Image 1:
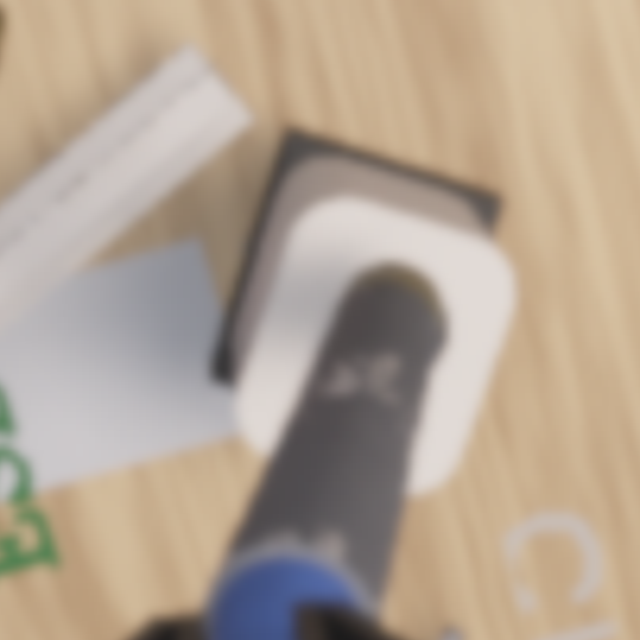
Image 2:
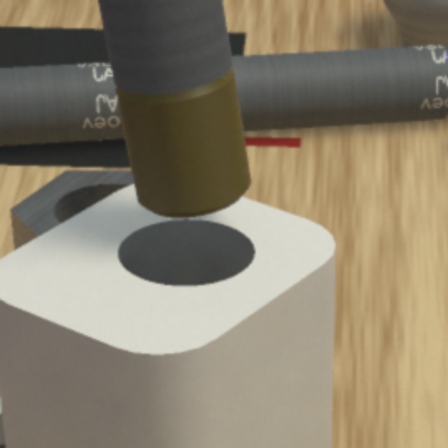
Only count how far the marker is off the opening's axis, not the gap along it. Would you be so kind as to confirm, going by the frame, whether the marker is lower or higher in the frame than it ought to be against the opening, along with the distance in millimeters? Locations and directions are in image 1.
Higher, 4 mm
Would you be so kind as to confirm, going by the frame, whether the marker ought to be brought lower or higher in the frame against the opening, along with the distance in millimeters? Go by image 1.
Lower, 4 mm
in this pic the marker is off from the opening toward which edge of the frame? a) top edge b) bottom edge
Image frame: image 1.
a
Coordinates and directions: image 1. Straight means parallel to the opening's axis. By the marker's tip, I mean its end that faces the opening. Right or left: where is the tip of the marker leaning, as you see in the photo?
right
